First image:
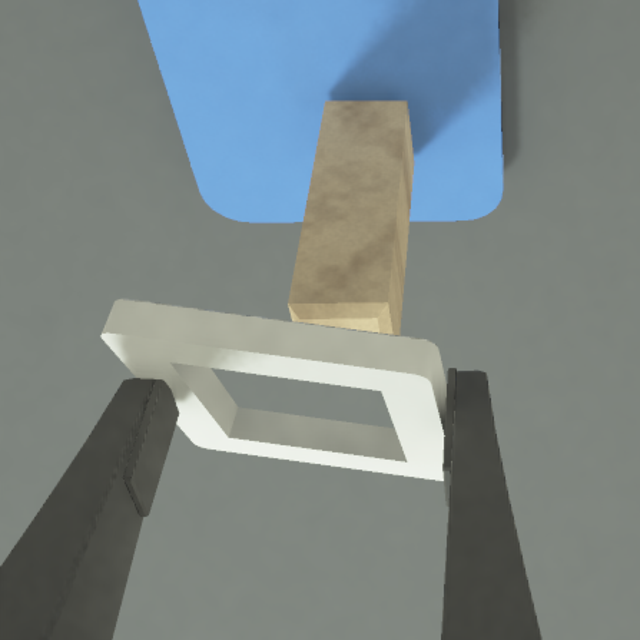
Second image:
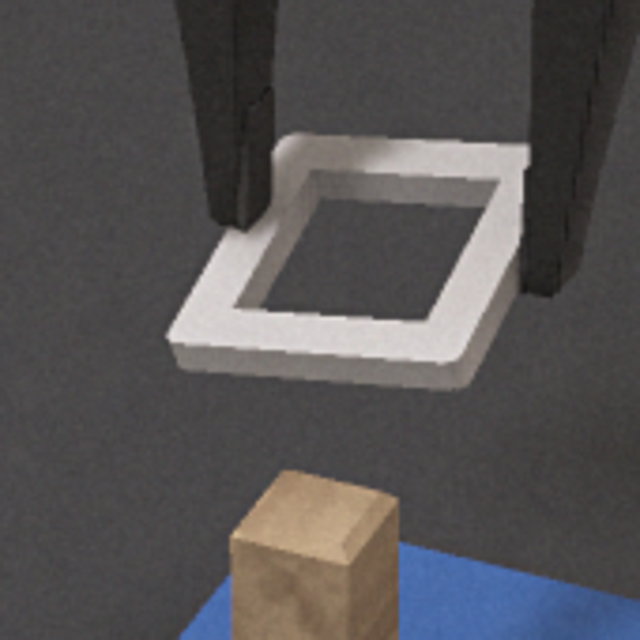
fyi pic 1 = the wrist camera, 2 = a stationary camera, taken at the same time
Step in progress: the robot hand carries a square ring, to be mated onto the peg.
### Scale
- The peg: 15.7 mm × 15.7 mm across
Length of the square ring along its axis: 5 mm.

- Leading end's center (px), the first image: x=307, y=383
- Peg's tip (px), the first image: x=343, y=342
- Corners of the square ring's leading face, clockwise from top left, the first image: x=110, y=295, x=437, y=339, x=462, y=452, x=207, y=417
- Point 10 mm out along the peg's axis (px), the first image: x=337, y=392
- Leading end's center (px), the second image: x=377, y=273
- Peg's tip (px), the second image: x=315, y=505
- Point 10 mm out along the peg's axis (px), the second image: x=314, y=437
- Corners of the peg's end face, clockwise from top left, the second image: x=289, y=469, x=380, y=491, x=341, y=542, x=249, y=520
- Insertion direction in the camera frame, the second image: [0.01, 0.87, 0.49]
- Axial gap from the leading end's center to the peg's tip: 23 mm
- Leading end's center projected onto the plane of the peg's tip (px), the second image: x=376, y=427
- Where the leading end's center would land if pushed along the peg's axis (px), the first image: x=326, y=262
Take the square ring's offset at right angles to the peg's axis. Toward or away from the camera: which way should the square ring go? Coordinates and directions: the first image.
Away from the camera
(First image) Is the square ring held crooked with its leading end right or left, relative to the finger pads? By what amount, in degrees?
Right, 10 degrees
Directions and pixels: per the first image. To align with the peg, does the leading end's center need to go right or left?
Right
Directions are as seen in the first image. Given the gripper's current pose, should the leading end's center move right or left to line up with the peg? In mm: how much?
Right, 4 mm
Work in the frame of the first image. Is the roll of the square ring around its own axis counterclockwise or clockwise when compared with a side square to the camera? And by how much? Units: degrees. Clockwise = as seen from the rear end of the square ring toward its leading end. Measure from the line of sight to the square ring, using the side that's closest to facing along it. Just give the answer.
Counterclockwise, 17 degrees
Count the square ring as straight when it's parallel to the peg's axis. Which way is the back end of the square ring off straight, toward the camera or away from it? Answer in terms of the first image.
Away from the camera, by 15°.
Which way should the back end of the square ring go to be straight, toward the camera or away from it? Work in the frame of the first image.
Toward the camera, by 15°.
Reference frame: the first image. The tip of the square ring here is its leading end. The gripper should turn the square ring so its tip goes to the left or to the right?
So the tip goes to the left.
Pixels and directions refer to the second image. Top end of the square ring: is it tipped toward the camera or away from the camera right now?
toward
